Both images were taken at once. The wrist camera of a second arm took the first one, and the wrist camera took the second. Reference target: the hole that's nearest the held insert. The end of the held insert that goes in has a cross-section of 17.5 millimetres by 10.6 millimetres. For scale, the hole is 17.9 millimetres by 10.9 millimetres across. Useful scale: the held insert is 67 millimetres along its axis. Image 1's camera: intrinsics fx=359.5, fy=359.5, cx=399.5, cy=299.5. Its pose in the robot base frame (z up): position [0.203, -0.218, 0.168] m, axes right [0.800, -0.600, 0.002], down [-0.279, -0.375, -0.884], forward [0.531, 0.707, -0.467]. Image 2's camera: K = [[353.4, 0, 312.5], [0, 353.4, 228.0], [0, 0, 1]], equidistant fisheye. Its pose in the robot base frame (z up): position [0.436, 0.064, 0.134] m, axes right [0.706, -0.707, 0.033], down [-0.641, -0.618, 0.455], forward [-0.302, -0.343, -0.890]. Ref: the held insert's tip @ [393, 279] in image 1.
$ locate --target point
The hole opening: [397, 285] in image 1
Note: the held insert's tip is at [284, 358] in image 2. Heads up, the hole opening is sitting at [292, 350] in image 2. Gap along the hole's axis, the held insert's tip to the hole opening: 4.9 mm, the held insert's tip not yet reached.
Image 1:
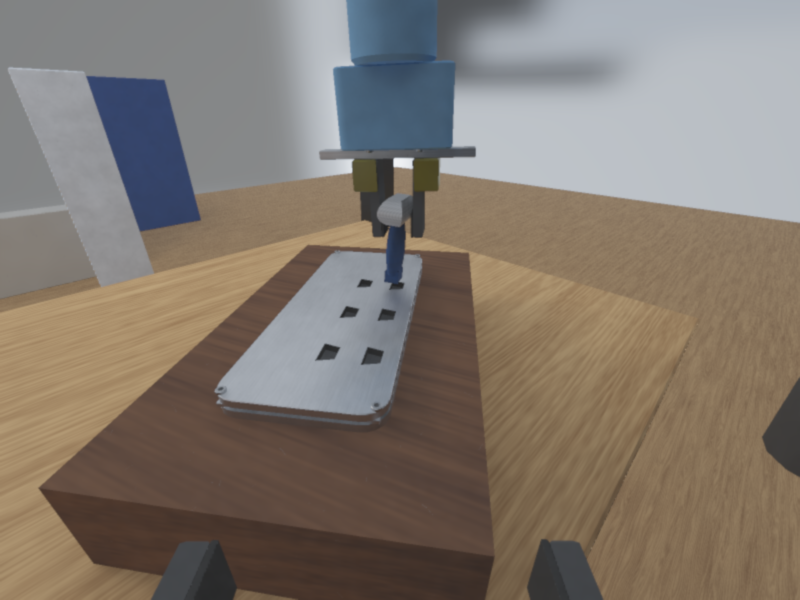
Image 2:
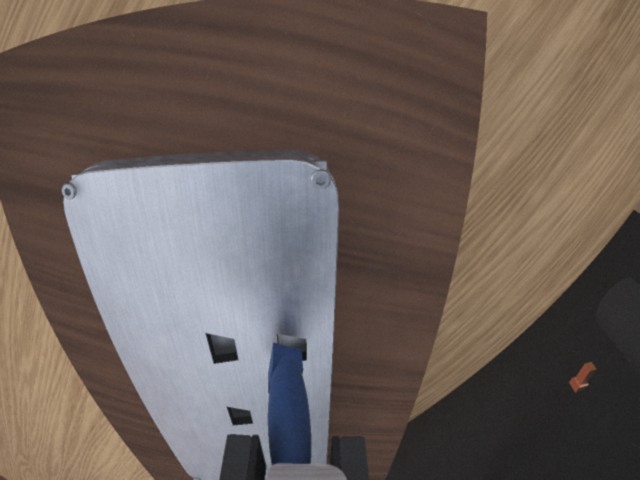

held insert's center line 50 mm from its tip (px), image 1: [397, 219]
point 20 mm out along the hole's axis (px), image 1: [397, 262]
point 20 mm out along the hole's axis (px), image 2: [292, 391]
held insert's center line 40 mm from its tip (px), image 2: [290, 454]
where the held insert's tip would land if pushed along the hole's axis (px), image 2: [284, 349]
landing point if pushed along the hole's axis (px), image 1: [393, 284]

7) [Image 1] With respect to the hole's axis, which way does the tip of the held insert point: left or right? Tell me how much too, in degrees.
left, 4°

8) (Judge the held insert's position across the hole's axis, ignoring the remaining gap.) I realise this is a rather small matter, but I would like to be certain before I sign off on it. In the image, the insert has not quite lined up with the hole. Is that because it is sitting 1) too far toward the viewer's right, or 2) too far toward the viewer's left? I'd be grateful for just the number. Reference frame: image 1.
2

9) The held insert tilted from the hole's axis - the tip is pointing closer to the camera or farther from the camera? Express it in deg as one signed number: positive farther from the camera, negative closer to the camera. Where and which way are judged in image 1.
1

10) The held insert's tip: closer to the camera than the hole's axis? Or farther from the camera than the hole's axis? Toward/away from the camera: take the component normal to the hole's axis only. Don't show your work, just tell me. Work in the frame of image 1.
farther

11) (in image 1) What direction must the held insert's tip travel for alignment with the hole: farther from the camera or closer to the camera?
closer

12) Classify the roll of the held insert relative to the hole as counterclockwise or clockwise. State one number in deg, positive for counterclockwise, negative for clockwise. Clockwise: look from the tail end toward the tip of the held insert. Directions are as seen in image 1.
-11

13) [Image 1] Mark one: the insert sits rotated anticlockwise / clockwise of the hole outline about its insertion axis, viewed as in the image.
clockwise
